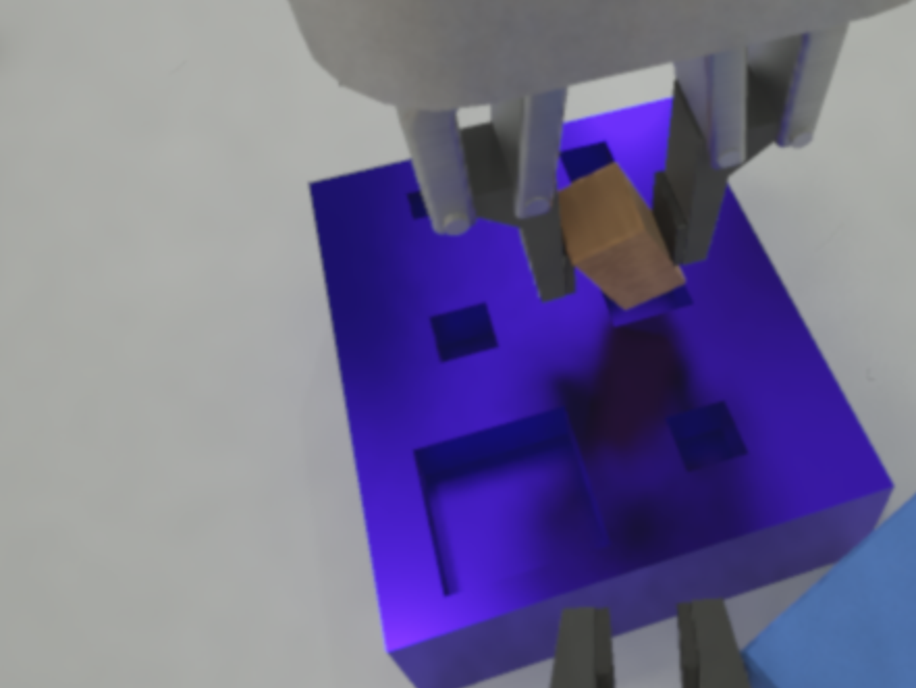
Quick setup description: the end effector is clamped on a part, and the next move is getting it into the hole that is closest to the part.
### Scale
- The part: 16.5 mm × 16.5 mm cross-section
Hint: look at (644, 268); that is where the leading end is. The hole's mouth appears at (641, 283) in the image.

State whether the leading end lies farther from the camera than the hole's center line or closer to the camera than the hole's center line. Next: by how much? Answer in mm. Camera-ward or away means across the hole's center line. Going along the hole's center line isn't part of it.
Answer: 3.2 mm closer

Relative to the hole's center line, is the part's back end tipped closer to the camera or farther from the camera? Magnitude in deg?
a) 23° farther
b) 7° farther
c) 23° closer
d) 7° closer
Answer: c

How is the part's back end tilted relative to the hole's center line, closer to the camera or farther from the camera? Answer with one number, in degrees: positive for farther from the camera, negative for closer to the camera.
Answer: -23

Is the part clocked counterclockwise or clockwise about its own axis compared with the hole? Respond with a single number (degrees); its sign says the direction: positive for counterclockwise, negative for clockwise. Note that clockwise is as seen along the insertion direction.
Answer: 0

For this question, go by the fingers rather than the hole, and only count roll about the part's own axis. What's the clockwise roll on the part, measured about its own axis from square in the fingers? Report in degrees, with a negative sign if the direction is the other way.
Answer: -3

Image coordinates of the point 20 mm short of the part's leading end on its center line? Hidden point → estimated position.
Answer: (623, 244)

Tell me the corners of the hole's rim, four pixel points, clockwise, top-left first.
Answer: (589, 264), (666, 244), (694, 304), (614, 326)

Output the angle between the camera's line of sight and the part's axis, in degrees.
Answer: 21

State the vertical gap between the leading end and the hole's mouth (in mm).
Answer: 10.4

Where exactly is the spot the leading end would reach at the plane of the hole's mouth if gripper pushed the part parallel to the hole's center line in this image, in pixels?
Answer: (644, 293)
